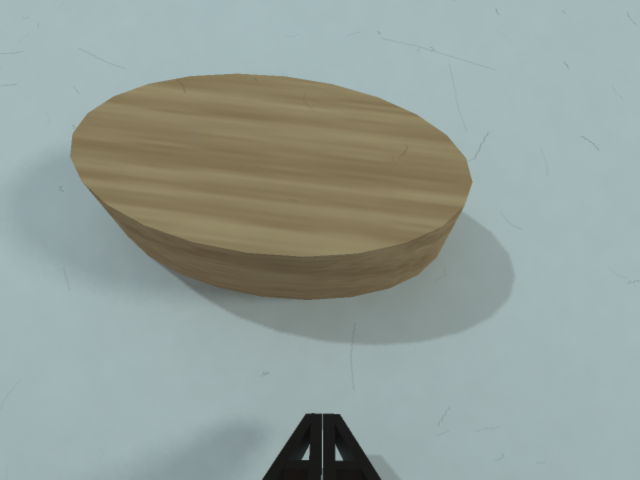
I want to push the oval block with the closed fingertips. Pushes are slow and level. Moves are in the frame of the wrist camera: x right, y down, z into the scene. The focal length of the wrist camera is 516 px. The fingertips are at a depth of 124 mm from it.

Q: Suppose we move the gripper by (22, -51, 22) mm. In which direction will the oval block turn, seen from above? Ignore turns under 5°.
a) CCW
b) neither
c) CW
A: a
